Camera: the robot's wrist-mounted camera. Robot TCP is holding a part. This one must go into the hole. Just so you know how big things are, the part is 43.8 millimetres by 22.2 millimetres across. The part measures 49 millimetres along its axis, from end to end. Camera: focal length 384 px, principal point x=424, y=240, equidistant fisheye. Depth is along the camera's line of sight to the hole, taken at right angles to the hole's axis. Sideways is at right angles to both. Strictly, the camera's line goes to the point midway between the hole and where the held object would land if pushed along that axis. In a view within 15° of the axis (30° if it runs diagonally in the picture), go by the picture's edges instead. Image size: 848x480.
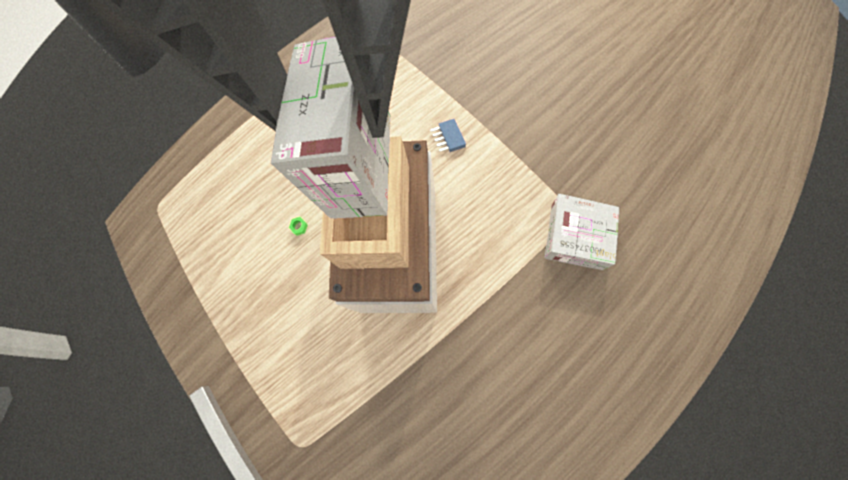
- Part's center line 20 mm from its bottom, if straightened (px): x=348, y=139
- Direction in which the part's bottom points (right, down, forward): [0.13, 0.26, 0.96]
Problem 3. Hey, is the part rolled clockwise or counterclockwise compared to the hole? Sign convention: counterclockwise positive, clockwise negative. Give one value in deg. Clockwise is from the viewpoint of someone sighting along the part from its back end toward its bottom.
0.0
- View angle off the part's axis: 31.3°
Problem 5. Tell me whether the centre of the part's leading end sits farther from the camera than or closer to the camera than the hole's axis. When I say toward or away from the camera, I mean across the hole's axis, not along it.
Closer
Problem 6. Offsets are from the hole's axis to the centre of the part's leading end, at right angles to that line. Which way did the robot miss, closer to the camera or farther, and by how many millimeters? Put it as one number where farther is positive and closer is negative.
-4.5 mm
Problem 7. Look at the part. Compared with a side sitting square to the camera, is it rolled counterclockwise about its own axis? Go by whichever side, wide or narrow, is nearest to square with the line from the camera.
No
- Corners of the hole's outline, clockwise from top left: x=338, y=150, x=389, y=146, x=387, y=240, x=331, y=241
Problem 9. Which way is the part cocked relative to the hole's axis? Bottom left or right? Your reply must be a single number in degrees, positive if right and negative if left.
2.6
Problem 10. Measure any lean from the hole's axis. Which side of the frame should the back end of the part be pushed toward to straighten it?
Right
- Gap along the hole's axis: 30.6 mm
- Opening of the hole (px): x=361, y=192
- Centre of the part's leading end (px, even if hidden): x=361, y=164
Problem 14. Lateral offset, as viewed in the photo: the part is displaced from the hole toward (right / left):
Right
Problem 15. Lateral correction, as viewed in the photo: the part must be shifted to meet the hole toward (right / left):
Left
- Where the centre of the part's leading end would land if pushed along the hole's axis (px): x=376, y=193
